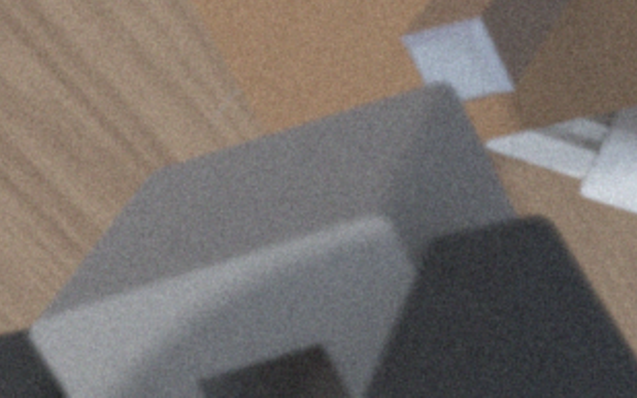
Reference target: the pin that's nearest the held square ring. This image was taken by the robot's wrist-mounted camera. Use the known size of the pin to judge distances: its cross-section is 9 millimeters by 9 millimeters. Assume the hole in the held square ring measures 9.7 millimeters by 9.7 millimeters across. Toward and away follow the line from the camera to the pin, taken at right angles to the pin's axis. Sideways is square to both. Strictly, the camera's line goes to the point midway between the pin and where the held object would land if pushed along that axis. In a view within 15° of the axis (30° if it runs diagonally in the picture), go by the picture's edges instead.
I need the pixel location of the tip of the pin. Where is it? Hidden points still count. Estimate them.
[453, 69]

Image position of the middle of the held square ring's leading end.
[365, 252]

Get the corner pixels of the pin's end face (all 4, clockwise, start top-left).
[408, 48], [470, 33], [498, 90], [436, 105]

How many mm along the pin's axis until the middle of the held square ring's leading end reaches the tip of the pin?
25.0 mm

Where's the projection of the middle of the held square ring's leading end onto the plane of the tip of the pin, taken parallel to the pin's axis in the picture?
[472, 88]

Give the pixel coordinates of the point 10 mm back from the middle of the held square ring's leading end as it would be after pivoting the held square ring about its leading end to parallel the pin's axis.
[311, 335]

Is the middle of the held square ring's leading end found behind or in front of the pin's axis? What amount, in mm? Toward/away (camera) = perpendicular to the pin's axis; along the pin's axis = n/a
0.9 mm behind

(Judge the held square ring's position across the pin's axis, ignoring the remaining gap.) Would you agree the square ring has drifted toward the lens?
No

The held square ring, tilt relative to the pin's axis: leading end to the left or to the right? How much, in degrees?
5° left

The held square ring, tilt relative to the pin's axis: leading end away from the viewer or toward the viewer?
Away

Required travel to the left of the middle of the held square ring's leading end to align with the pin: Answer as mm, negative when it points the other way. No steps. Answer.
2.7

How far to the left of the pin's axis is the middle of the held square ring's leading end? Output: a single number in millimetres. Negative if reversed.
-2.7
